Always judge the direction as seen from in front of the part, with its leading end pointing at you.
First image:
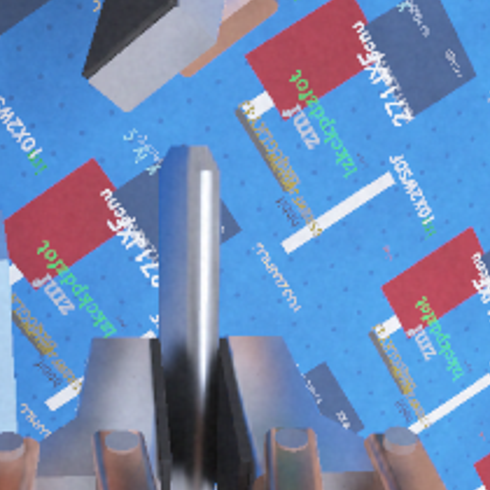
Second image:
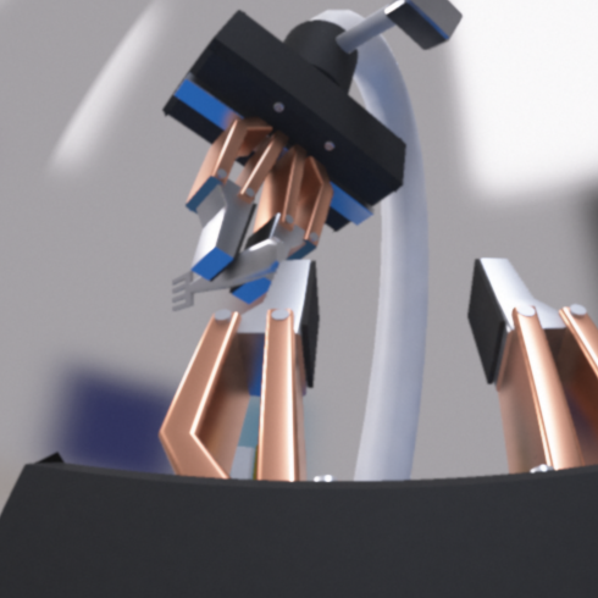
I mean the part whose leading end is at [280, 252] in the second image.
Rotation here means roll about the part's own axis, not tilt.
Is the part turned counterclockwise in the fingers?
Yes
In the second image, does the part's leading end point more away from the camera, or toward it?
Toward
